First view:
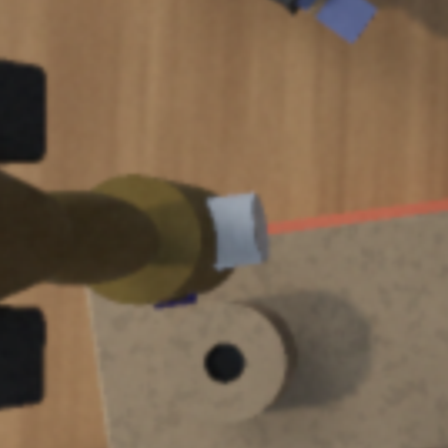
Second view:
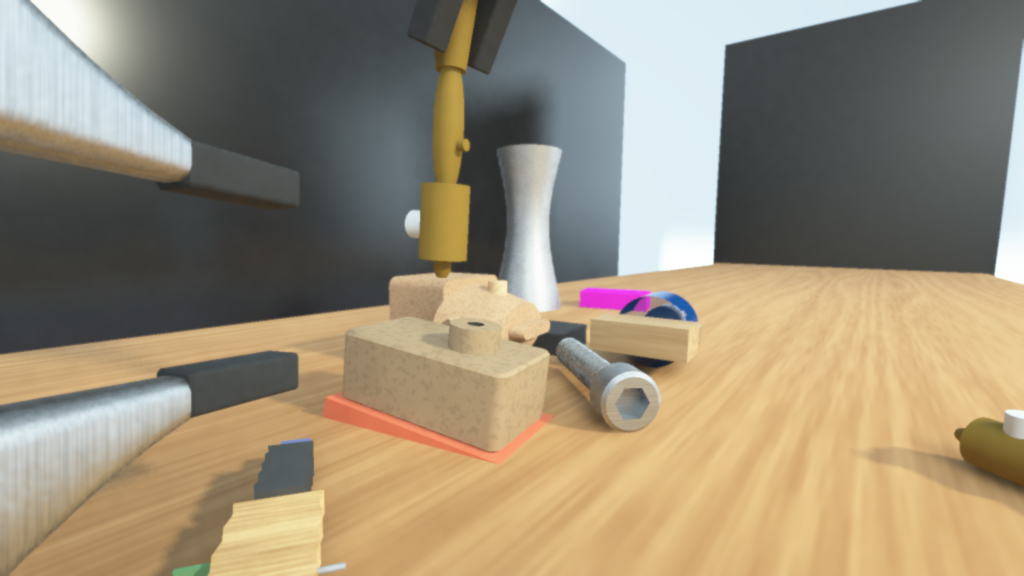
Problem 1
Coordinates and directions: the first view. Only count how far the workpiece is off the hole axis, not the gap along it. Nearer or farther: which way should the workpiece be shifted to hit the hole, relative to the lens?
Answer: Farther
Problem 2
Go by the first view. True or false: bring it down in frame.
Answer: True
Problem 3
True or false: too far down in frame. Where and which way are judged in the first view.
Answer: False
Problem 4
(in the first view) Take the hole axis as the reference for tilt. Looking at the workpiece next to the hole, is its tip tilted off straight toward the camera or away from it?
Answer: Its tip is tilted off away from the camera.
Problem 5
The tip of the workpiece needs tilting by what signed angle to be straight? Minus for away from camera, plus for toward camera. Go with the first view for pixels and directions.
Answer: +3°
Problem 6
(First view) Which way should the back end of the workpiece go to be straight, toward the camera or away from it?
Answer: Away from the camera, by 3°.
